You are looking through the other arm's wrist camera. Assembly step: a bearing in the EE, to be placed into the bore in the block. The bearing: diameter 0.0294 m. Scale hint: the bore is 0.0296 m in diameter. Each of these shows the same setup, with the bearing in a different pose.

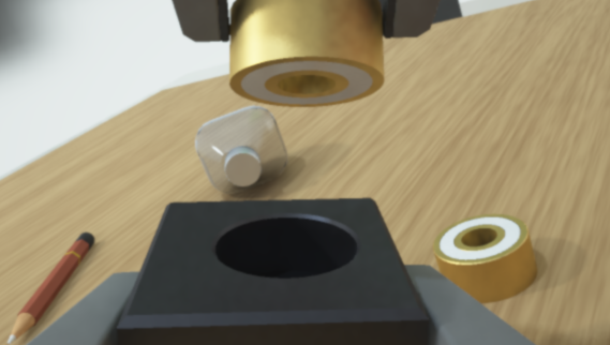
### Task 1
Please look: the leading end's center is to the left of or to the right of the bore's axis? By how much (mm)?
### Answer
right, 4 mm

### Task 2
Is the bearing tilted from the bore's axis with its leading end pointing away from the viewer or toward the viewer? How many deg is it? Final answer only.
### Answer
toward, 29.7°
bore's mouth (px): [286, 242]

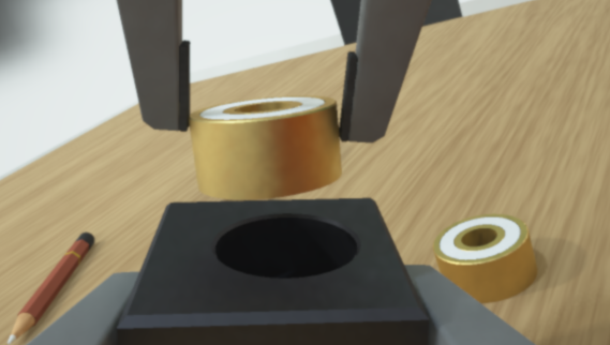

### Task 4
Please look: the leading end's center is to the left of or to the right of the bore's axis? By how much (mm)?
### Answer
left, 3 mm

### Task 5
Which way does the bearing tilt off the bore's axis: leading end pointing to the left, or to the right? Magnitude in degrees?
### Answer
right, 4.7°

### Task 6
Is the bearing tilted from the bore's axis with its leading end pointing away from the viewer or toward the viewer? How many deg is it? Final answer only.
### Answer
toward, 4.8°
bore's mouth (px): [286, 242]

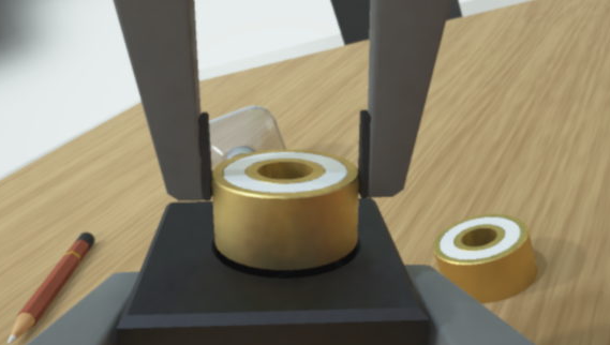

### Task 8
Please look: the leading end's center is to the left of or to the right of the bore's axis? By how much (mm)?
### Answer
0 mm

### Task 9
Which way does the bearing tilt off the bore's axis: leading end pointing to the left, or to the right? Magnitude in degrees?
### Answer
0.0°

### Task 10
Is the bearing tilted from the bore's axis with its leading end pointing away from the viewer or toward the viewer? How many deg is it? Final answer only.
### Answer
0.0°
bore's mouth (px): [286, 242]

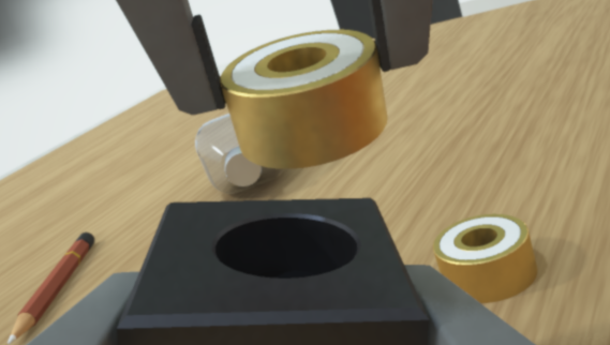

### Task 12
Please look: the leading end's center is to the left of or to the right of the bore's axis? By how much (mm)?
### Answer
right, 5 mm

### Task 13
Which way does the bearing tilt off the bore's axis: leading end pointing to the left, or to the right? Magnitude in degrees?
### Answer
right, 11.9°

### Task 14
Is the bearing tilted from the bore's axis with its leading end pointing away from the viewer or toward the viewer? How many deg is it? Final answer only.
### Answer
away, 11.8°
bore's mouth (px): [286, 242]

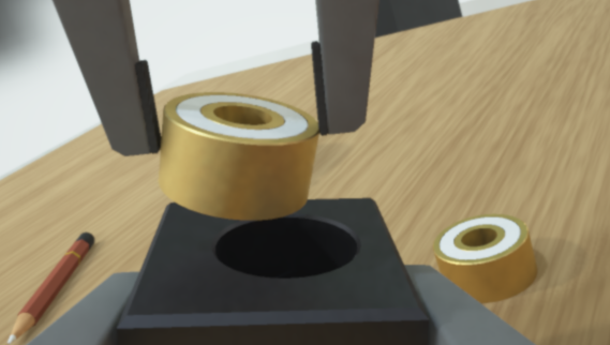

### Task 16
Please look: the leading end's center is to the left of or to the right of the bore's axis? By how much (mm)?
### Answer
left, 10 mm

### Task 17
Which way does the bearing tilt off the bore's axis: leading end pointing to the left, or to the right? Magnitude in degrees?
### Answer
left, 8.9°

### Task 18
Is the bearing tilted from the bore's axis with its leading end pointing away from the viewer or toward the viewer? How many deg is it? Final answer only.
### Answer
away, 3.9°
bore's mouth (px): [286, 242]

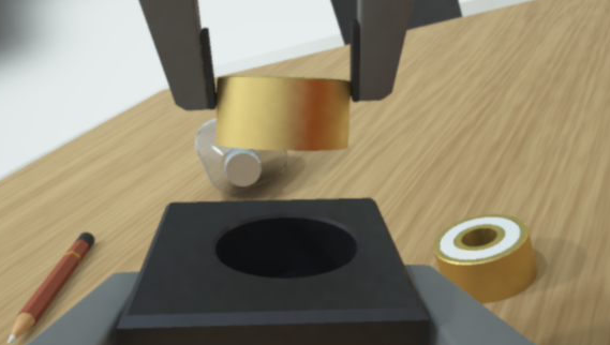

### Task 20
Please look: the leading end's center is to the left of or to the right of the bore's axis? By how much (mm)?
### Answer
left, 1 mm

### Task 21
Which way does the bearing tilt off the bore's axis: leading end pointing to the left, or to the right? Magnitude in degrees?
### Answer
left, 2.5°

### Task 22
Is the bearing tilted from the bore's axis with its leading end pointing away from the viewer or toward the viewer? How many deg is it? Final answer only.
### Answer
toward, 12.3°
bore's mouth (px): [286, 242]
